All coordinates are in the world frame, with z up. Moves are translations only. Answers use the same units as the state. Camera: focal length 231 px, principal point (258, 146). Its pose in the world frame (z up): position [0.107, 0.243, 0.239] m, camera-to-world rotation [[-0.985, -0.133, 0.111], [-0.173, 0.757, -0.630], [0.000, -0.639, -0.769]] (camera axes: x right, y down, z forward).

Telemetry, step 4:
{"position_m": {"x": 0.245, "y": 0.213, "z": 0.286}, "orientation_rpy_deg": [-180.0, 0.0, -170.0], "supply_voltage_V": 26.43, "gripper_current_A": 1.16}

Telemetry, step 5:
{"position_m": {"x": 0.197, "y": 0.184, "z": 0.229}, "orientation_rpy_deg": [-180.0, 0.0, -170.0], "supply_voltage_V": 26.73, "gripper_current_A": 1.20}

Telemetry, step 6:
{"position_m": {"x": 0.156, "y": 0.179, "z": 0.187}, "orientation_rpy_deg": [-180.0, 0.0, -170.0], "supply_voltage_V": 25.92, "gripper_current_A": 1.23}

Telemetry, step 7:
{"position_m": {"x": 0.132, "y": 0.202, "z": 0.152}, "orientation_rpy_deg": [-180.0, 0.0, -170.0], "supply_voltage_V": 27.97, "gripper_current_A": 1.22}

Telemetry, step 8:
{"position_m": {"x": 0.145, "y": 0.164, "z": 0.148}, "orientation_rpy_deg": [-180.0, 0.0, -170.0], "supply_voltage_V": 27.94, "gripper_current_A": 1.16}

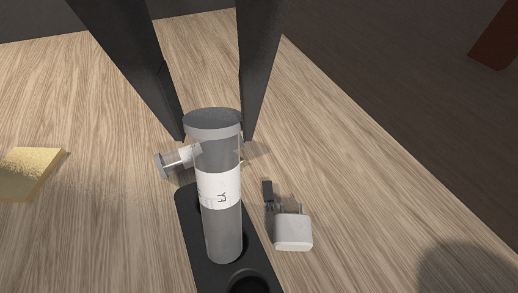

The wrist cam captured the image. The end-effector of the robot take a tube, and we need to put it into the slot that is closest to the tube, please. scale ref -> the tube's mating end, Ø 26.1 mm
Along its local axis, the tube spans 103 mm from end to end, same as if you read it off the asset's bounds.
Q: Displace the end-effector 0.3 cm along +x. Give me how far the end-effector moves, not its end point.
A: {"x": 0.003, "y": 0.000, "z": 0.000}

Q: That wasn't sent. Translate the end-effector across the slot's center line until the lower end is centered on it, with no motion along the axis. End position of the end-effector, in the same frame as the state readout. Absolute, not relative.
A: {"x": 0.145, "y": 0.157, "z": 0.148}

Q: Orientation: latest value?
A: [-180.0, 0.0, -170.0]
